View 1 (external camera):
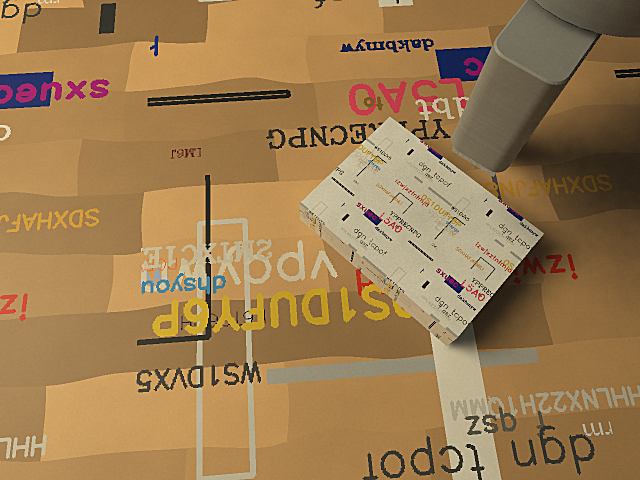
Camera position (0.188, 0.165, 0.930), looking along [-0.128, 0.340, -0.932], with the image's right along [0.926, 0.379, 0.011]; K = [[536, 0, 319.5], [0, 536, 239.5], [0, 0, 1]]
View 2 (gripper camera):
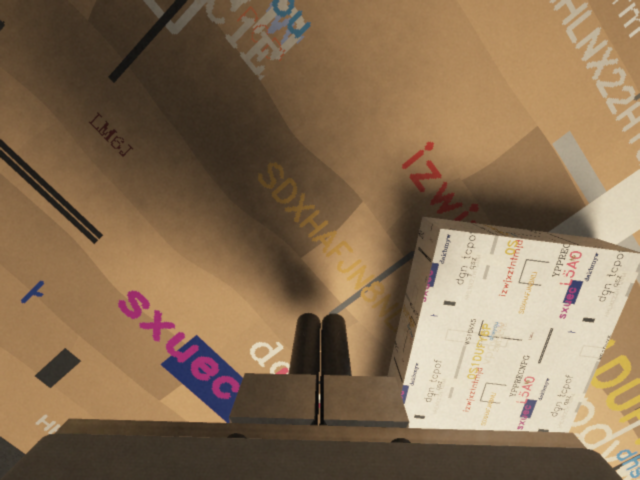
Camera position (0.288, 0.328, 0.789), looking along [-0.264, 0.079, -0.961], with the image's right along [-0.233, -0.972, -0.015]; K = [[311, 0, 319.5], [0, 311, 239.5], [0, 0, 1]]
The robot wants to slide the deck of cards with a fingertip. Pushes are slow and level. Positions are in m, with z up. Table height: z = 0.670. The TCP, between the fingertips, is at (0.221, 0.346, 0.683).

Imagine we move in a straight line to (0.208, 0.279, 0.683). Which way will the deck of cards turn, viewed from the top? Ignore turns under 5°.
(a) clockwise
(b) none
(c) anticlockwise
a

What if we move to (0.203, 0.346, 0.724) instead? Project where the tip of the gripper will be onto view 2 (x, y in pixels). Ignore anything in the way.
(334, 473)

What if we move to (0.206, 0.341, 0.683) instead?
(340, 364)

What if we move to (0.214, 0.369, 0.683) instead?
(267, 361)
